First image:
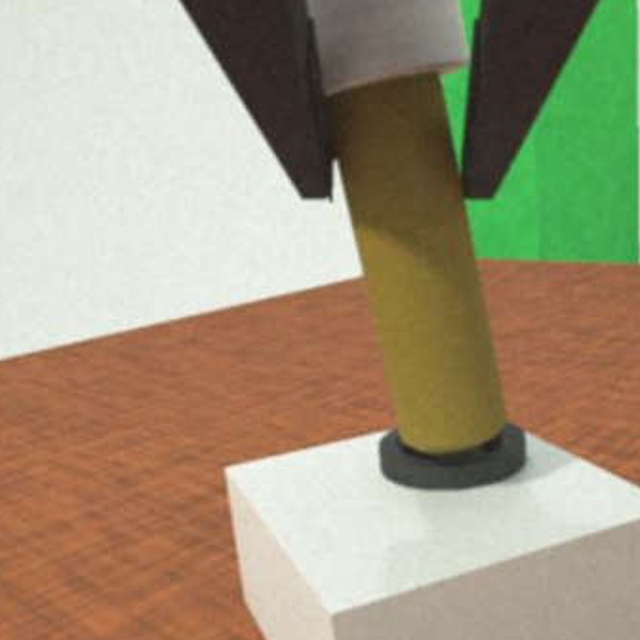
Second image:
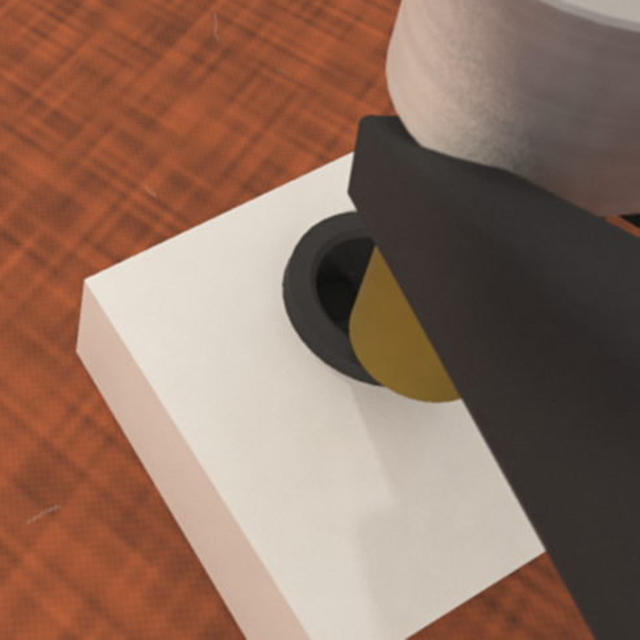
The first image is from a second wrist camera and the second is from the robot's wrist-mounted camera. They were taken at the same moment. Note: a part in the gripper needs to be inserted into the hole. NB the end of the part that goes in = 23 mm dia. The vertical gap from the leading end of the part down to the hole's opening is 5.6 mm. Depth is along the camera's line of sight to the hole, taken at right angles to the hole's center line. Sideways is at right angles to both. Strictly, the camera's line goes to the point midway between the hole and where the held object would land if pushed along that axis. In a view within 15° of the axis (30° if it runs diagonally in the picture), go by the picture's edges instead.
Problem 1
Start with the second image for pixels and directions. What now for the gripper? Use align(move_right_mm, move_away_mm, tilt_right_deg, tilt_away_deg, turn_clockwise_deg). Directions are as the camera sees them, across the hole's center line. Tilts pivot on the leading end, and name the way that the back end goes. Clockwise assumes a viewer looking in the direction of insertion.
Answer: align(-9.8, 8.5, 5, 5, 0)
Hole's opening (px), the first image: (451, 439)
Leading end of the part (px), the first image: (455, 434)
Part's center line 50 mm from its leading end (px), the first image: (405, 199)
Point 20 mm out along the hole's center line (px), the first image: (445, 354)
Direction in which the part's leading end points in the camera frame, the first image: [0.21, 0.94, 0.26]
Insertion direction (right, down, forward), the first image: [0.08, 0.96, 0.27]
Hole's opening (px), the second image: (382, 288)
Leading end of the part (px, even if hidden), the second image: (418, 341)
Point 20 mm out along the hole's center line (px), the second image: (420, 235)
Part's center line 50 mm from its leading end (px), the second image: (499, 187)
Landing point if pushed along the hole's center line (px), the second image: (407, 354)
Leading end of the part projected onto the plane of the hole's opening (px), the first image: (457, 459)
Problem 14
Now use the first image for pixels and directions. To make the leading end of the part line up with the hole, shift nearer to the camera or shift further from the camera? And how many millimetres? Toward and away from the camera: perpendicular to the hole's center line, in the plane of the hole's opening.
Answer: Further, 13 mm
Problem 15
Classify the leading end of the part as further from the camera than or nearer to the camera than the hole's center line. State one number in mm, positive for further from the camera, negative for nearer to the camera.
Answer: -13
